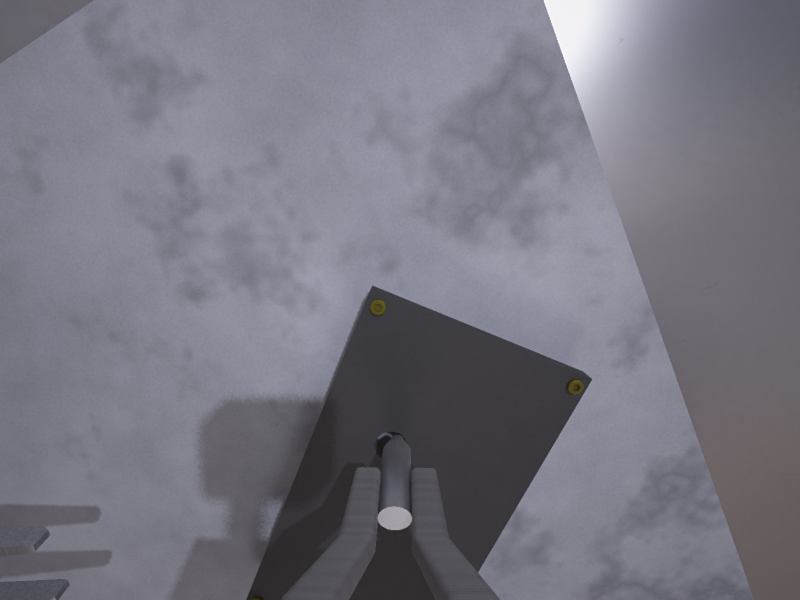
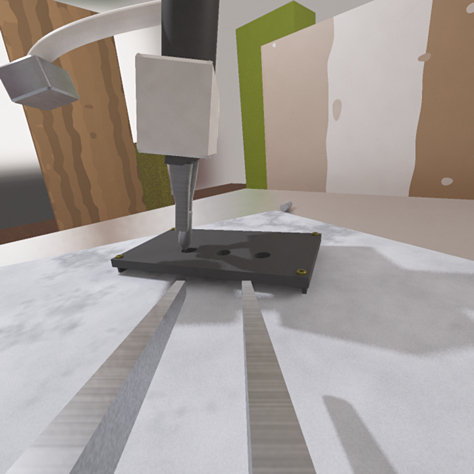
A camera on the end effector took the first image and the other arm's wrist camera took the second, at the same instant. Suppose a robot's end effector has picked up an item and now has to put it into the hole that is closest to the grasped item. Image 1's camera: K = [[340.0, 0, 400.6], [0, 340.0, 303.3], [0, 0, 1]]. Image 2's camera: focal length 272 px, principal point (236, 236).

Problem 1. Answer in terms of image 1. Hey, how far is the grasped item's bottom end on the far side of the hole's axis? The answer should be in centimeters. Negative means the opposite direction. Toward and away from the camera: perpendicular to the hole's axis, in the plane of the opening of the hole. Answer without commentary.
-0.43

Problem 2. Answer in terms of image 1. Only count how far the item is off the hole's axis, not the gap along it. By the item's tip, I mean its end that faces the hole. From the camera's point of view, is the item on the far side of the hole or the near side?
The near side

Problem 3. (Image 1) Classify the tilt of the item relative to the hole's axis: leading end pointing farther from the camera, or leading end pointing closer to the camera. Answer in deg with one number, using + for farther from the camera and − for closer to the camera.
-9

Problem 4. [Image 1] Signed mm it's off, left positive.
-2.6 mm

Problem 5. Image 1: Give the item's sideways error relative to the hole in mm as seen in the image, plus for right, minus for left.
+2.6 mm
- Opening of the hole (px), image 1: (390, 446)
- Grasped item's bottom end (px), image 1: (397, 438)
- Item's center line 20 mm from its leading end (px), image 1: (396, 478)
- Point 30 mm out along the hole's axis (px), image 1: (387, 500)
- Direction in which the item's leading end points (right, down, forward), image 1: [0.01, -0.38, 0.92]
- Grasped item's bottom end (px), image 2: (184, 248)
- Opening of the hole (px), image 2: (189, 250)
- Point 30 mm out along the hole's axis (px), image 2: (184, 218)
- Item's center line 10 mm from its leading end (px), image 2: (185, 238)
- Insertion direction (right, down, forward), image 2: [0.08, 0.95, 0.31]
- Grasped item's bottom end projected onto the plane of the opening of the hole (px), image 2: (184, 249)
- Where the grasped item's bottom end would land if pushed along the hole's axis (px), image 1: (397, 437)
